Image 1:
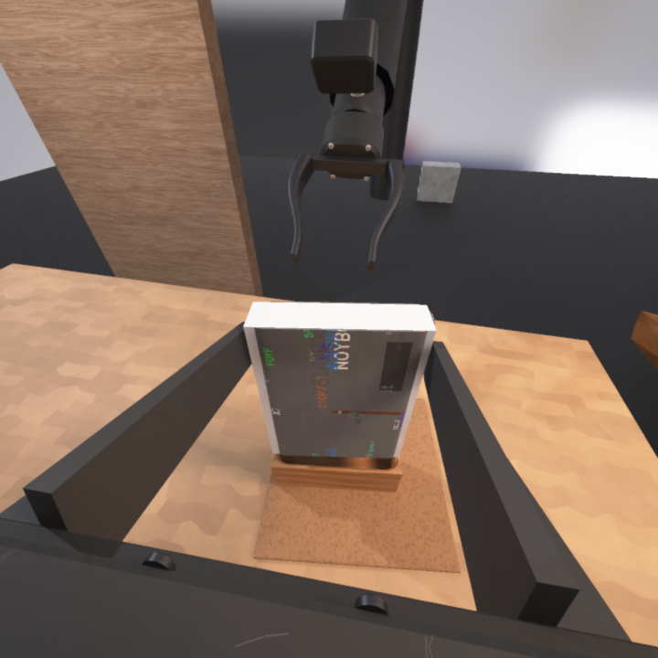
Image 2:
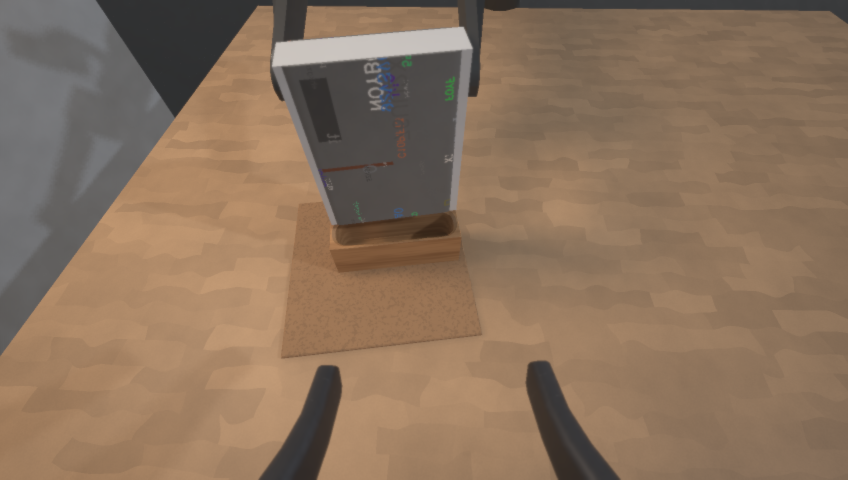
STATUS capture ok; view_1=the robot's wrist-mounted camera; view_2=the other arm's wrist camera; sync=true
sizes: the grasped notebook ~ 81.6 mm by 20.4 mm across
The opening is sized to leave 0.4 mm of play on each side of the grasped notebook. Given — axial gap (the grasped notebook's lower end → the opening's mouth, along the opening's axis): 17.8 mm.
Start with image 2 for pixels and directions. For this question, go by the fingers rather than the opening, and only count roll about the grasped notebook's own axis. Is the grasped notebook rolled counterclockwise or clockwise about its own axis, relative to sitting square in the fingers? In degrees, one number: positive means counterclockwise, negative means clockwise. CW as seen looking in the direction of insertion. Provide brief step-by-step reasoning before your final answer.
Across its lower end, its midline runs from (330,213) to (453,199)
Square in the fingers, that would run from (330,207) to (454,205)
So it's rolled about 7° counterclockwise
Answer: 7
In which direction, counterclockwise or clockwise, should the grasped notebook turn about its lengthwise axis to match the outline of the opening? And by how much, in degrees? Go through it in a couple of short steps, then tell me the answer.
Across its lower end, its midline runs from (330,213) to (453,199)
Matched to the opening, that would run from (330,212) to (453,200)
So it's rolled about 2° counterclockwise
Answer: 2 deg clockwise
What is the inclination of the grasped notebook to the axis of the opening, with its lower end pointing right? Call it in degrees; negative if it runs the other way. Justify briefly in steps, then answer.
Lower end at (392,206)
50 mm back along its center line: (384,147)
If it were straight, that would be at (385,146)
The difference has a component of 0.3 px left
At about 1.84 px/mm, that's 0.3 / 1.84 = 0.2 mm
Its upper end leans asin(0.2 / 50) = 0° that way
Answer: 0
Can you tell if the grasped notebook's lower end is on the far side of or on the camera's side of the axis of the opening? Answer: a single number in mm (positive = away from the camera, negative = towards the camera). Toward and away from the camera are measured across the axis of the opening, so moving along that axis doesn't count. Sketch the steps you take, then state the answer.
Image 2: lower end at (392,206), opening at (394,226)
Image 1: lower end at (336,442), opening at (336,450)
Let g be the gap along the axis, d the offset away from image 2's camera, and s the offset to the right in image 2
s ≈ 0.2 mm
In image 2 it looks 13.4 mm out along the axis: 0.62 g + 0.79 d = 13.4
In image 1 it looks 5.4 mm out along the axis: 0.46 g - 0.89 d - 0.01 s = 5.4
Solving: g = 17.7 mm, d = 3.1 mm
Answer: 3.1
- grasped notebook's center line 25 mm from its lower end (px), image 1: (337,420)
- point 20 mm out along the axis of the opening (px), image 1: (337,436)
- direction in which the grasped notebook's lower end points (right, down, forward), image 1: [0.00, 0.77, 0.64]
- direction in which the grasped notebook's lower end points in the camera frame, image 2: [0.01, 0.56, 0.83]
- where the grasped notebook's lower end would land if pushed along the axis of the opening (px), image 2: (394,223)
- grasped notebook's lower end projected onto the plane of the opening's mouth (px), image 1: (336,455)
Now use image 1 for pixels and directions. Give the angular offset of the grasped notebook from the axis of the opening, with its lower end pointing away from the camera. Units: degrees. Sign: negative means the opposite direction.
-1
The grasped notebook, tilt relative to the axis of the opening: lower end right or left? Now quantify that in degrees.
0 deg
